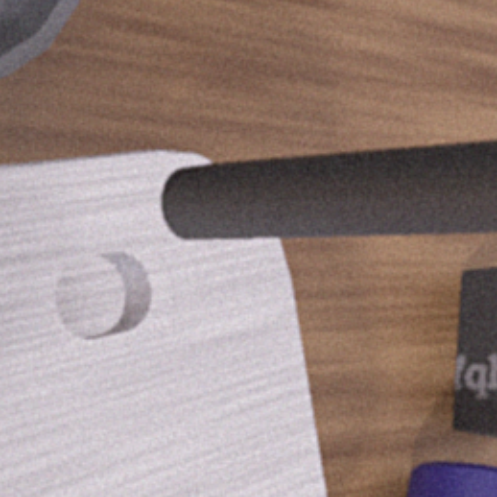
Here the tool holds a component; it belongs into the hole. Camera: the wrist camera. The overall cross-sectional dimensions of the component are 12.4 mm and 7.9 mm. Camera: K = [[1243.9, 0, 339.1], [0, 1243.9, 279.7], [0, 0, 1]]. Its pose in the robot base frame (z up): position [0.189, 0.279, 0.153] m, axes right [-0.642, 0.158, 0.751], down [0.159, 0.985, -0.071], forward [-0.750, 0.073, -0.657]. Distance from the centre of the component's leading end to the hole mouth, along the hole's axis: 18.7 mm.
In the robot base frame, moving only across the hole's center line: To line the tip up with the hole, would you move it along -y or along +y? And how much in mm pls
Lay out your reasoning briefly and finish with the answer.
Move toward the bottom of the picture ≈ 8.9 mm, along [0.04, 1.00, 0.00]
Move to the far side ≈ -0.1 mm, along [-1.00, 0.04, 0.00]
y: 8.9 × 1.0 + -0.1 × 0.04 = 8.9 mm
=> 8.9 mm +y

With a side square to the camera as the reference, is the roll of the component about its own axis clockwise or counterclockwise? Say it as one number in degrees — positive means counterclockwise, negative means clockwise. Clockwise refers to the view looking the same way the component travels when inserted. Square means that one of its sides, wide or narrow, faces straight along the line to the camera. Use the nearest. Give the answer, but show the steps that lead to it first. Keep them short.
Across its tip, its midline runs from (199, 164) to (208, 237)
Square to the camera, that would run from (201, 164) to (206, 238)
So it's rolled about 4° counterclockwise
=> 4

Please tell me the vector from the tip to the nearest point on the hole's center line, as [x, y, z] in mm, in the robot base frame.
[0.5, 8.9, 0.0]

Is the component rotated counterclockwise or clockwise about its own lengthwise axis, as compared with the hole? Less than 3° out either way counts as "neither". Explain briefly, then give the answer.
Across its tip, its midline runs from (199, 164) to (208, 237)
Matched to the hole, that would run from (199, 164) to (208, 237)
So it's rolled about 0°
=> neither

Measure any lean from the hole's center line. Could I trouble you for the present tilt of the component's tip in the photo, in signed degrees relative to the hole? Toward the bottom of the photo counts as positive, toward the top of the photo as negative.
-4°

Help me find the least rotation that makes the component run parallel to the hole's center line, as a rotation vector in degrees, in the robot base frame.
[4, 0, 0]

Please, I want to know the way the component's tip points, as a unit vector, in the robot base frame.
[0.00, -0.08, -1.00]
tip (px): (203, 201)
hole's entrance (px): (105, 294)
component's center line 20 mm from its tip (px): (346, 193)
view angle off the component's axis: 43°
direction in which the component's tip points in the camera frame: [-0.76, 0.00, 0.65]
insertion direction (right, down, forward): [-0.75, 0.07, 0.66]
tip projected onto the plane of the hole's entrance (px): (95, 219)
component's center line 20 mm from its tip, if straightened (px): (344, 177)
